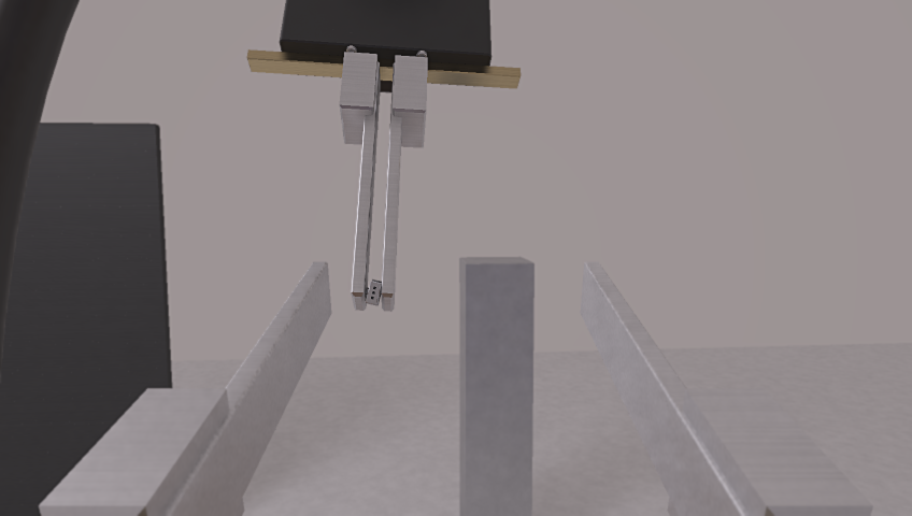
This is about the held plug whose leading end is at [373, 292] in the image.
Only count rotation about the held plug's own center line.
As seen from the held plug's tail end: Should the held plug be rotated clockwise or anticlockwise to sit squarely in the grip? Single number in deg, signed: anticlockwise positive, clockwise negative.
-11
